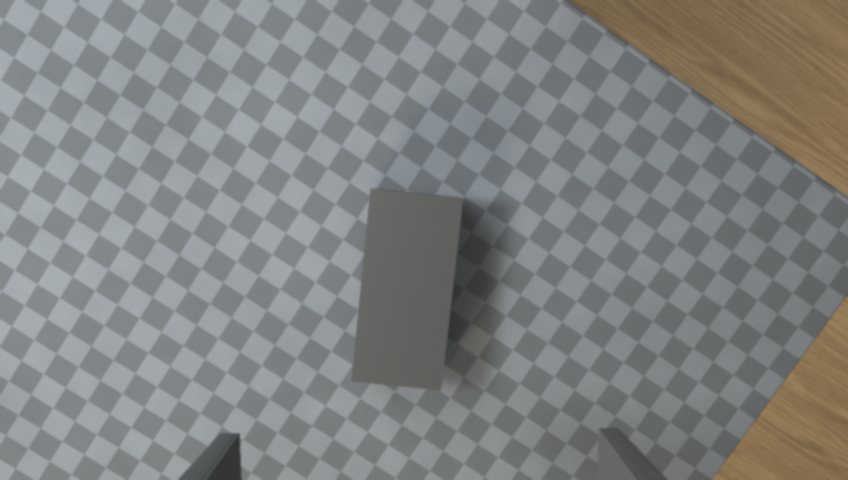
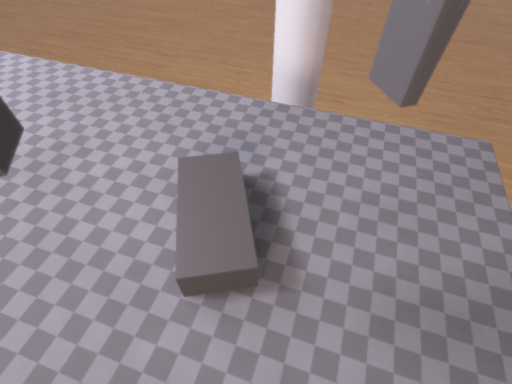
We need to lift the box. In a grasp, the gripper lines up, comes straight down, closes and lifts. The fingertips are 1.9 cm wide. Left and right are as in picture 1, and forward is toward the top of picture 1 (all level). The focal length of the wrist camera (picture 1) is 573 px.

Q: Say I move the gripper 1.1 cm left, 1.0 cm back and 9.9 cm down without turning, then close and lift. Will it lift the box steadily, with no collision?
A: Yes.

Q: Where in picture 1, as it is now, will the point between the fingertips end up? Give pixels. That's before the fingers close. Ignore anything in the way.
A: (395, 380)
